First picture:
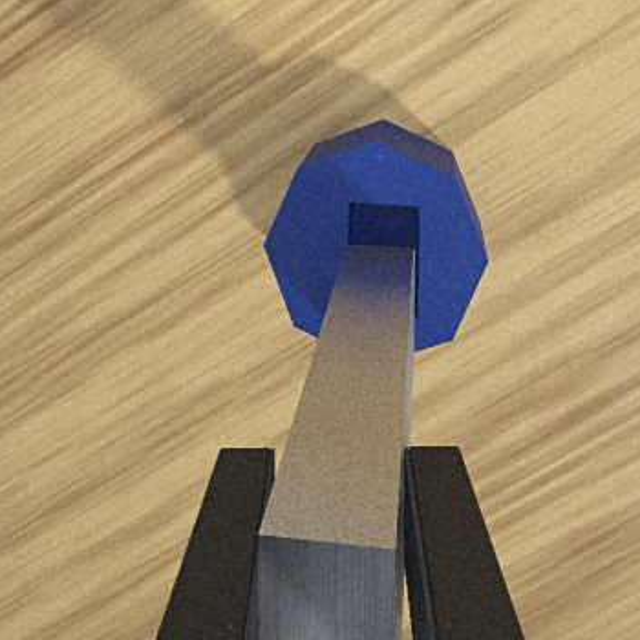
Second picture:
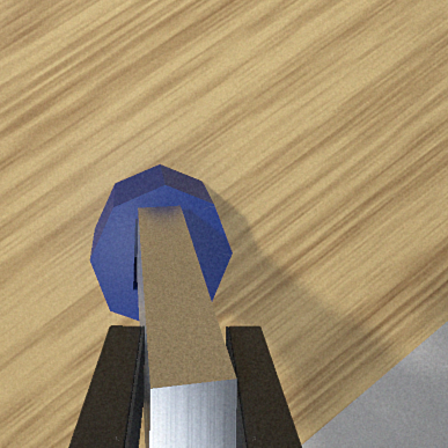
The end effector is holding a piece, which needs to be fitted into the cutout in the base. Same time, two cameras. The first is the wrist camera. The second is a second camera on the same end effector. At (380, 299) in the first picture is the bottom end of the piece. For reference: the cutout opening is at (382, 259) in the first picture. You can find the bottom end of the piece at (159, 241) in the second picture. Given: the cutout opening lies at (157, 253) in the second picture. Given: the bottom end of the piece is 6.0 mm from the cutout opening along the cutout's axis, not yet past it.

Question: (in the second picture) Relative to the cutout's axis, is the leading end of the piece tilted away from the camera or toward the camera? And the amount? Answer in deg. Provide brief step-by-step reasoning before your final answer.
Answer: Leading end at (159, 241)
50 mm back along its center line: (171, 319)
If it were straight, that would be at (172, 322)
The difference has a component of 3.1 px toward the camera
At about 3.19 px/mm, that's 3.1 / 3.19 = 1.0 mm
Its back end leans asin(1.0 / 50) = 1° that way, so its leading end points away from the camera
Answer: Away, 1 degree

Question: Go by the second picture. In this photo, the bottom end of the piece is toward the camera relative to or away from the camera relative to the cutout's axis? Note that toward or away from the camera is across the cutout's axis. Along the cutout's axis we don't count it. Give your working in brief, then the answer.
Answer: The second picture: leading end at (159, 241), cutout at (157, 253)
The first picture: leading end at (380, 299), cutout at (382, 259)
Let g be the gap along the axis, d the offset away from the second picture's camera, and s the offset to the right in the second picture
s ≈ 1.6 mm
In the second picture it looks -4.3 mm out along the axis: 0.48 g + 0.88 d - 0.01 s = -4.3
In the first picture it looks 10.0 mm out along the axis: 0.4 g - 0.87 d + 0.3 s = 10.0
Solving: g = 6.0 mm, d = -8.2 mm
Answer: Toward

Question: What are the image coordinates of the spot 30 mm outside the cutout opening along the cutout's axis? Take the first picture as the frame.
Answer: (373, 313)

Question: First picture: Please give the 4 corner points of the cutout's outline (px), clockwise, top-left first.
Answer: (348, 201), (419, 206), (417, 318), (346, 312)

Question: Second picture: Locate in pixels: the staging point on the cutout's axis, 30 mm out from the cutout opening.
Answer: (163, 296)

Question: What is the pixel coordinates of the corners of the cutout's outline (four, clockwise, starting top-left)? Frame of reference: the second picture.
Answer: (135, 218), (180, 217), (178, 287), (133, 290)

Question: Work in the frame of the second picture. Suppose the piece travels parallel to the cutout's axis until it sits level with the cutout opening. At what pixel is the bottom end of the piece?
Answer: (157, 234)

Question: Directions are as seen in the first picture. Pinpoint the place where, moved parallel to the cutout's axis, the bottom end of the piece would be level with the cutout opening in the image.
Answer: (381, 289)

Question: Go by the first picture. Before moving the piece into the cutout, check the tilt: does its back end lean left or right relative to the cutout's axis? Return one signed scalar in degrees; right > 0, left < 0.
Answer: 0

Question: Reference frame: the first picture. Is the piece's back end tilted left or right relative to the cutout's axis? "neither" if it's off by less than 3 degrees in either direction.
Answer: neither
